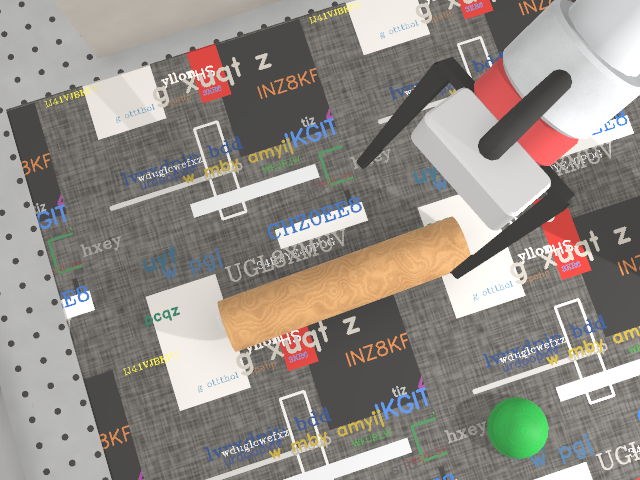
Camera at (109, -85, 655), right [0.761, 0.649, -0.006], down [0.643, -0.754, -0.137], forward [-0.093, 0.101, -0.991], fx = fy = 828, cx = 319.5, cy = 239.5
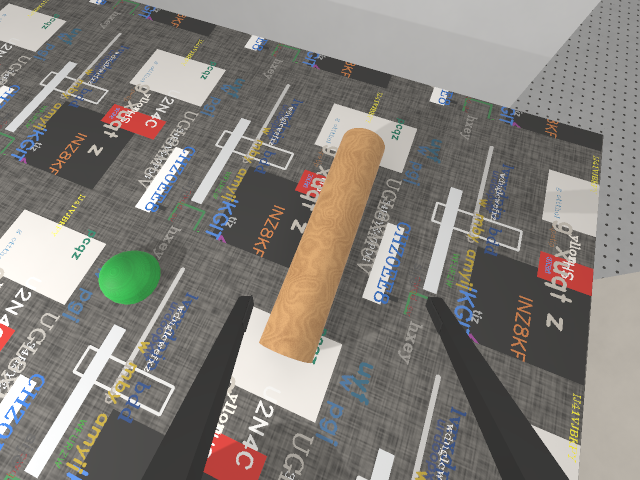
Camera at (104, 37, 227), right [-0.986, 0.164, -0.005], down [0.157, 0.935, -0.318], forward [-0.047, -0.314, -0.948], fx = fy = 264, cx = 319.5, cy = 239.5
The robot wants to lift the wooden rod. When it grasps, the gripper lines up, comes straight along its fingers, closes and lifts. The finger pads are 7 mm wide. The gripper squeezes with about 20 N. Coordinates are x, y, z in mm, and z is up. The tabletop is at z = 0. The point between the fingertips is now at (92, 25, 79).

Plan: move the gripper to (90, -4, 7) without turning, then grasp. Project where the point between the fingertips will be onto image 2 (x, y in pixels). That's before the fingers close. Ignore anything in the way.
(330, 274)

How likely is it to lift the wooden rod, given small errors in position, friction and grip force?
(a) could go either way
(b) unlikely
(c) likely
c

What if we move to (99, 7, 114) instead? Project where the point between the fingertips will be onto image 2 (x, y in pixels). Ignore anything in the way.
(321, 254)

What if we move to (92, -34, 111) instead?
(322, 176)
